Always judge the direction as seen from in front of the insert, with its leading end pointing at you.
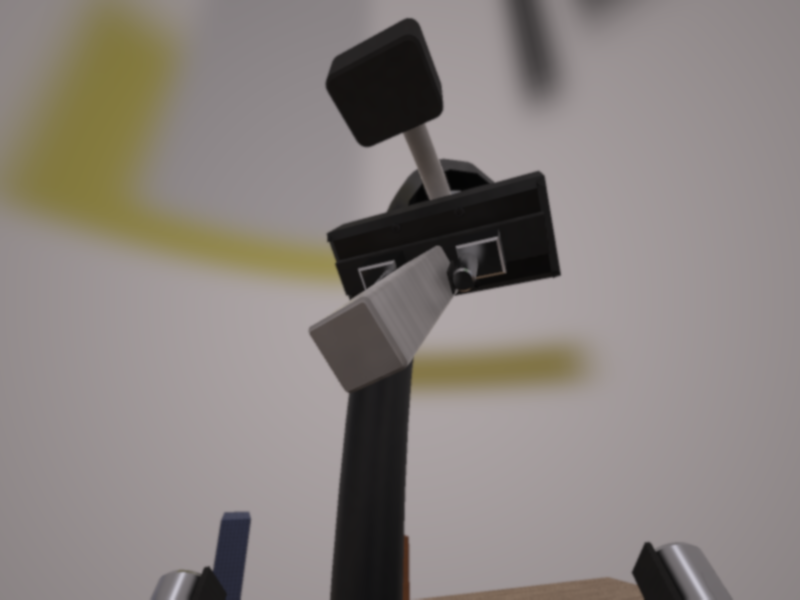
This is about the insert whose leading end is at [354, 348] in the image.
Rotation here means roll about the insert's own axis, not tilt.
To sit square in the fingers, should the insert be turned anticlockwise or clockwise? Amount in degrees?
Clockwise, 17.0 degrees
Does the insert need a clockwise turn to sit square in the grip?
Yes
